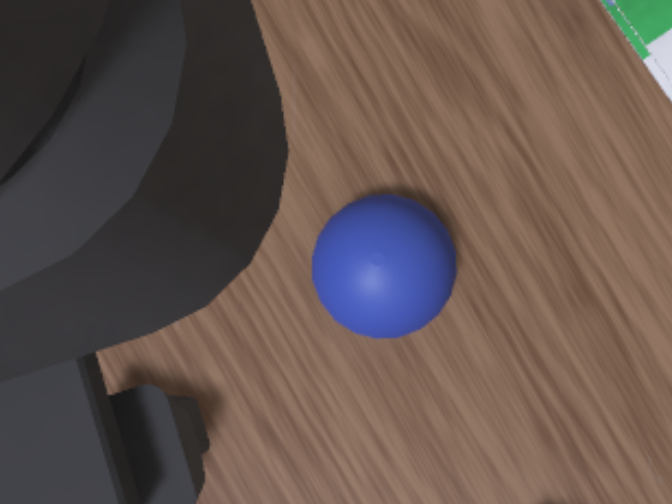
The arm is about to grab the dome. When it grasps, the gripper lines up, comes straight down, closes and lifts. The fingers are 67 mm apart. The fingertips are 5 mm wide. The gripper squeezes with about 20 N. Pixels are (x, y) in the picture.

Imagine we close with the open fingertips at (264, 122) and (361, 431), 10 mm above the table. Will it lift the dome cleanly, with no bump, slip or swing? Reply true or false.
false
